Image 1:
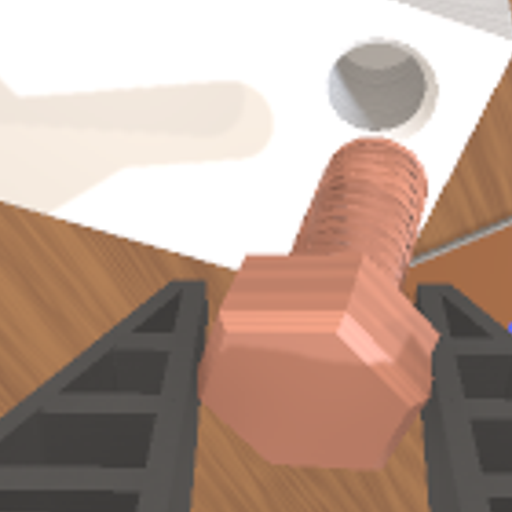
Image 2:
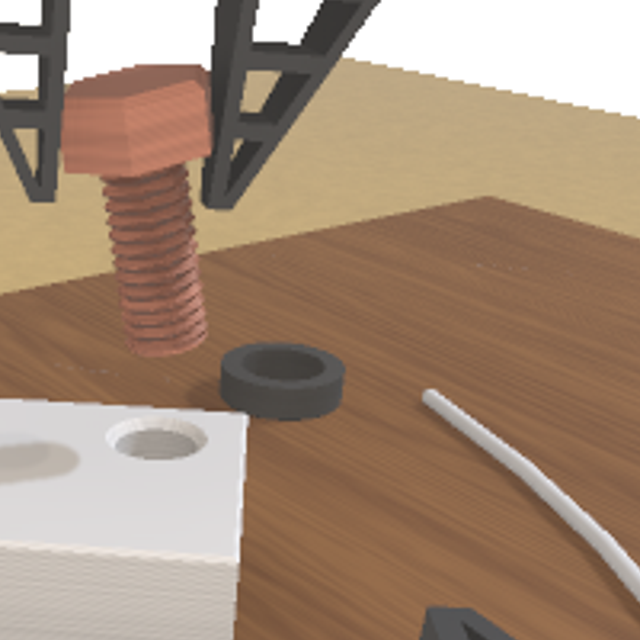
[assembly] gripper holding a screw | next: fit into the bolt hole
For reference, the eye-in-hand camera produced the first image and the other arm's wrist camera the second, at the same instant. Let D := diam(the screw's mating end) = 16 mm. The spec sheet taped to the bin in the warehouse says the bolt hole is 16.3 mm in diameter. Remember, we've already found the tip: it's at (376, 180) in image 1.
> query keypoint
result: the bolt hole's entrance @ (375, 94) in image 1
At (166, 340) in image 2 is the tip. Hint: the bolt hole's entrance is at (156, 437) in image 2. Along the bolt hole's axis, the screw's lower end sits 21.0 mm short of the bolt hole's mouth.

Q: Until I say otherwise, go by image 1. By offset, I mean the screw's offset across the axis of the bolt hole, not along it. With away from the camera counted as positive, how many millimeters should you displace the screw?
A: -2.5 mm

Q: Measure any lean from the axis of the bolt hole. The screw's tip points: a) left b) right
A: b

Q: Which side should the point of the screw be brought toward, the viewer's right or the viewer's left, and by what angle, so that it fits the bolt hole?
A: The viewer's left, 10°
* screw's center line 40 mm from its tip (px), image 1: (314, 365)
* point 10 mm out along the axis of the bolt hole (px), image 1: (374, 126)
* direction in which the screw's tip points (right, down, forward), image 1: [0.25, -0.64, 0.73]
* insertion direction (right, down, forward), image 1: [0.08, -0.66, 0.75]
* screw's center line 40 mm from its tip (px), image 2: (136, 119)
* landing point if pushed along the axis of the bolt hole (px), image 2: (162, 442)
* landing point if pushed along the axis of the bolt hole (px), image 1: (378, 108)

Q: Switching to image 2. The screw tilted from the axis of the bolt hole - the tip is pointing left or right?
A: right

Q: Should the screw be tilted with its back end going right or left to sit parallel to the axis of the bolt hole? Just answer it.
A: right

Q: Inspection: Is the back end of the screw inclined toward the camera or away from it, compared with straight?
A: The back end is inclined 2° toward the camera.
